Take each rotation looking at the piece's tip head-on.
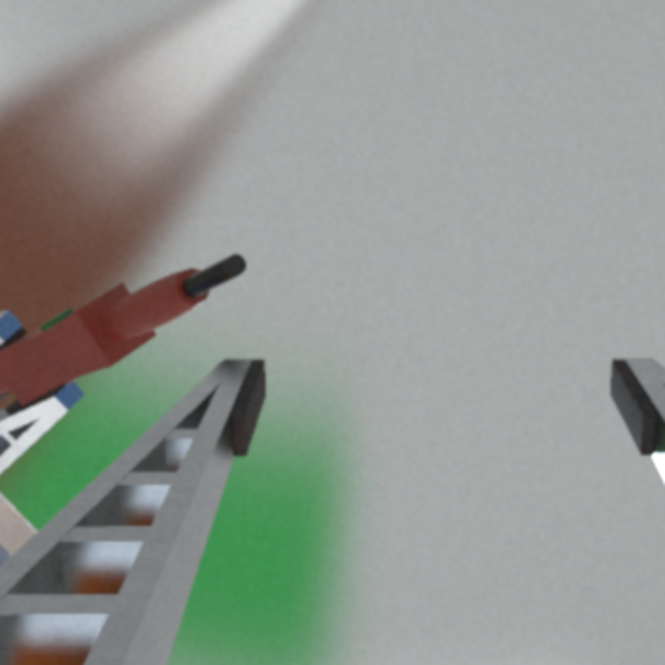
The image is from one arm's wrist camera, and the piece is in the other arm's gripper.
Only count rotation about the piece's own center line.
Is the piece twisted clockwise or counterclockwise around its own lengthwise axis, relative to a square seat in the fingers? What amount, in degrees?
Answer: 10 deg clockwise
